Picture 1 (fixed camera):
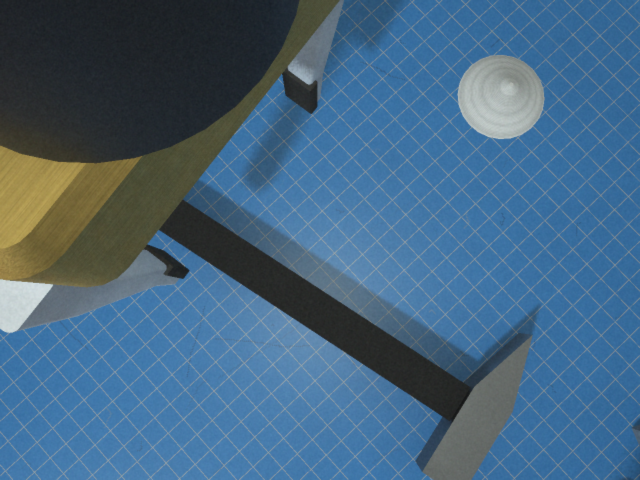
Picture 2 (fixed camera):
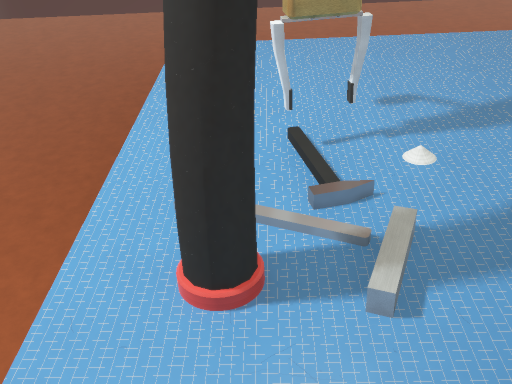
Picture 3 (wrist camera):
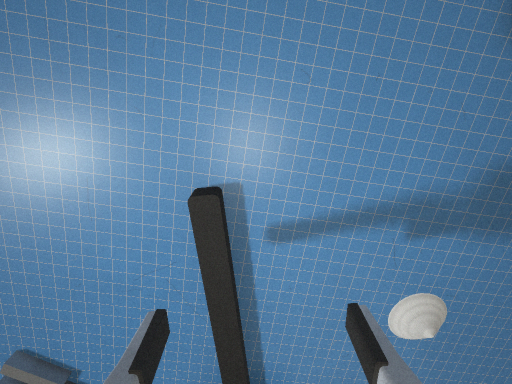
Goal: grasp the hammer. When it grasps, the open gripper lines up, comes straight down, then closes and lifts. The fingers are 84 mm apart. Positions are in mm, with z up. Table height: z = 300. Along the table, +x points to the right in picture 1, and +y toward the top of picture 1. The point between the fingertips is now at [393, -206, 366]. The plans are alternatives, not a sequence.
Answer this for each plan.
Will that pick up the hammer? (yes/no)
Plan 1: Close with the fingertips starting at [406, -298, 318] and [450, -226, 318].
no
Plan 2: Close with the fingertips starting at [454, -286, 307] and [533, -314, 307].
no
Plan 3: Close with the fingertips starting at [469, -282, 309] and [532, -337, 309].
no
